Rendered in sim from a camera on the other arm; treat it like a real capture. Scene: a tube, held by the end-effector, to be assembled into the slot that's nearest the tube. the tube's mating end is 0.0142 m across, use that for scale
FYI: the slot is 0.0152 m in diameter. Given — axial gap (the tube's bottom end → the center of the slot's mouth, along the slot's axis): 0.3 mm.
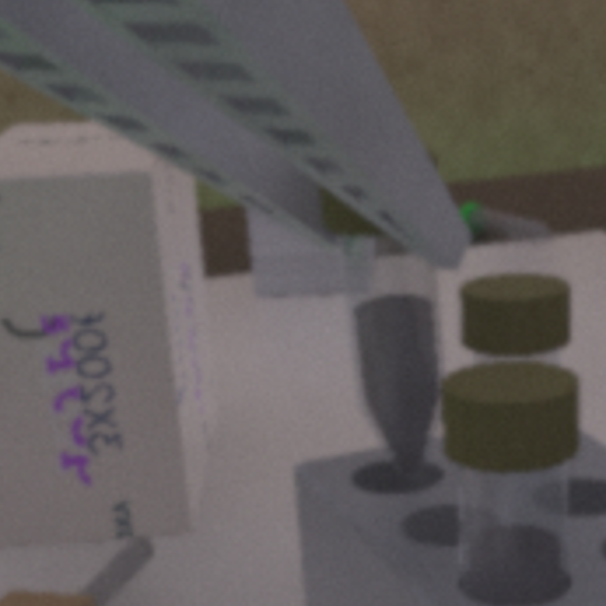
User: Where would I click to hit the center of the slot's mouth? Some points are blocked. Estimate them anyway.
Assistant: (397, 476)
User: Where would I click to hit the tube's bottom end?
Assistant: (411, 472)
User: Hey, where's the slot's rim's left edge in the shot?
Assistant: (350, 478)
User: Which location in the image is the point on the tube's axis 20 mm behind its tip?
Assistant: (398, 356)
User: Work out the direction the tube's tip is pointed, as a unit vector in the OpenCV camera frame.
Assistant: [0.09, 0.91, 0.41]
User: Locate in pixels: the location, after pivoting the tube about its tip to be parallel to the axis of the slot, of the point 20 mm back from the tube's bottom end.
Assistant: (404, 354)
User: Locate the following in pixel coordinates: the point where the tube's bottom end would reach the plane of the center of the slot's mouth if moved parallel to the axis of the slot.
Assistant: (411, 474)
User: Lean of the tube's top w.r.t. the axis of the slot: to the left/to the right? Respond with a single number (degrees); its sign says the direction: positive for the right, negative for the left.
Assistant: -3.0
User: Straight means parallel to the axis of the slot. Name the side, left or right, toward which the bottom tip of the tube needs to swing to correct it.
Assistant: left
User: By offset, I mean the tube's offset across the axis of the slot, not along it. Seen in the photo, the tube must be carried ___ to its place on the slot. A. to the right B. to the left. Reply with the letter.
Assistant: B
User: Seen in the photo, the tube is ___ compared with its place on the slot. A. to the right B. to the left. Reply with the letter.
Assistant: A
